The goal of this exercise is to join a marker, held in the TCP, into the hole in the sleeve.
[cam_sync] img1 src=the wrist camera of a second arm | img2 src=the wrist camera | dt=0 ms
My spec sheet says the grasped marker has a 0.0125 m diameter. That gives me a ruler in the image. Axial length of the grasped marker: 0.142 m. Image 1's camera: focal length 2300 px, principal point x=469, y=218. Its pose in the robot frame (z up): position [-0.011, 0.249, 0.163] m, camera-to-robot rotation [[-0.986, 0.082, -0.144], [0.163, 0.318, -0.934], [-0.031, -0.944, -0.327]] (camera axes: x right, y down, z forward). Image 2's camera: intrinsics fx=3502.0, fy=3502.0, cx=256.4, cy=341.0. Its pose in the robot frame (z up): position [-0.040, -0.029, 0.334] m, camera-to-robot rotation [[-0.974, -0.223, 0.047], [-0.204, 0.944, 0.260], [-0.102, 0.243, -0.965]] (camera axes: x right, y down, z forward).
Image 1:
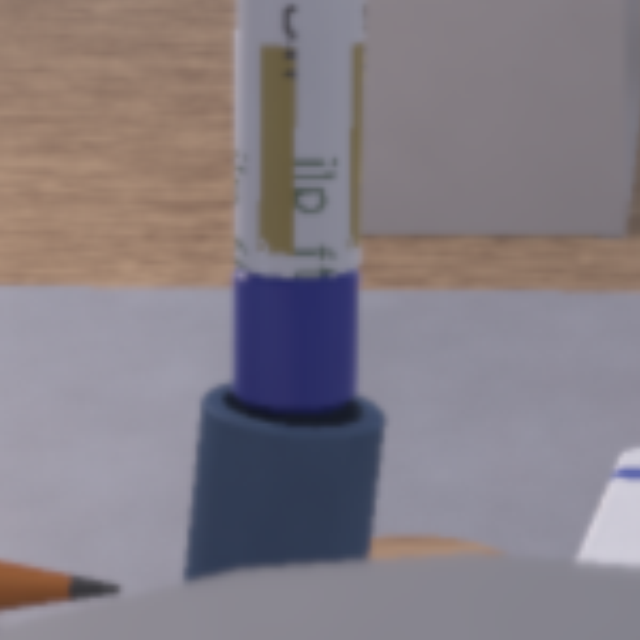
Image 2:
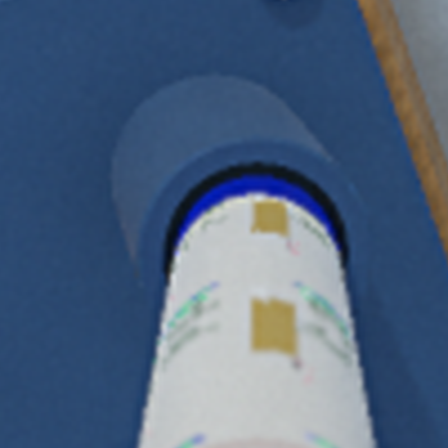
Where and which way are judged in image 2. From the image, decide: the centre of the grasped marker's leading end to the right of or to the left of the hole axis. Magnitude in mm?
0.0 mm
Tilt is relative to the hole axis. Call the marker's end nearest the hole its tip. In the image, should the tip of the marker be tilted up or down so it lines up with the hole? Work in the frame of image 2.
up
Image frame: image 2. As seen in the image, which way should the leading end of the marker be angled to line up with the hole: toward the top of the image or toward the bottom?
top
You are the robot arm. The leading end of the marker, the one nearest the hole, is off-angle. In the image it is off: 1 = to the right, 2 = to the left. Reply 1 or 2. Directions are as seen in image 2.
1
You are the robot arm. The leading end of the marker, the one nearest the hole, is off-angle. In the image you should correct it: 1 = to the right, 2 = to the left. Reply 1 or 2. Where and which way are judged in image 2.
2
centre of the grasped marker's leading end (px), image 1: x=294, y=399
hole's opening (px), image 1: x=294, y=405
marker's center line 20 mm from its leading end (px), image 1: x=297, y=205
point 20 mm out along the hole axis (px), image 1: x=315, y=212
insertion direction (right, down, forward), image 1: [-0.12, 0.97, 0.20]
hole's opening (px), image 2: x=256, y=254
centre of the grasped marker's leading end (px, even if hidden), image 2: x=256, y=255
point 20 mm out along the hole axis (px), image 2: x=279, y=297
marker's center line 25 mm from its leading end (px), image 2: x=256, y=300
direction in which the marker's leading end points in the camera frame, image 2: [0.00, -0.15, 0.99]
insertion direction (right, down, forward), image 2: [-0.09, -0.18, 0.98]
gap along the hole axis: 0.6 mm
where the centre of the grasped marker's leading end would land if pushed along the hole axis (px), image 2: x=256, y=254
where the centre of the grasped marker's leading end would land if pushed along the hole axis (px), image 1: x=294, y=405
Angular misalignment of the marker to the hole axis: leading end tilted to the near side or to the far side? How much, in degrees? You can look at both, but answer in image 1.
0 degrees
